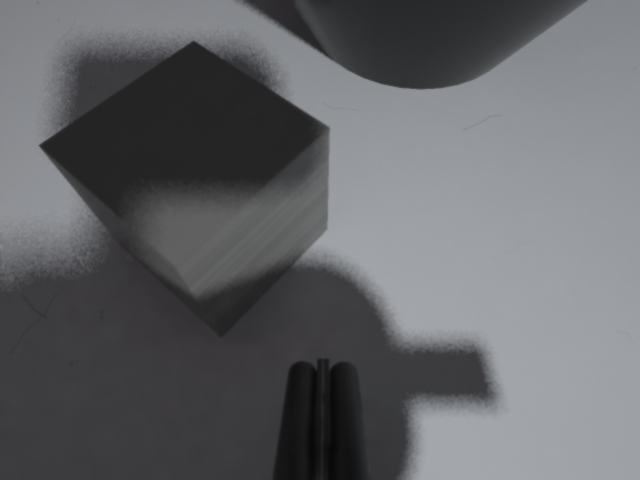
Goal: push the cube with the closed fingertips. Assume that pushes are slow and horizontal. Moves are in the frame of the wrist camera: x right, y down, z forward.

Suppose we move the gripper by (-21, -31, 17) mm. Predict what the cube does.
It slides along with almost no turn.

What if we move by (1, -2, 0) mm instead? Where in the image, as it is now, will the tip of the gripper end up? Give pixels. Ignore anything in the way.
(327, 370)

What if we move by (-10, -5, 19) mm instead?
(284, 338)

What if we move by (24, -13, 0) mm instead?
(429, 322)

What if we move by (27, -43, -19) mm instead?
(468, 178)
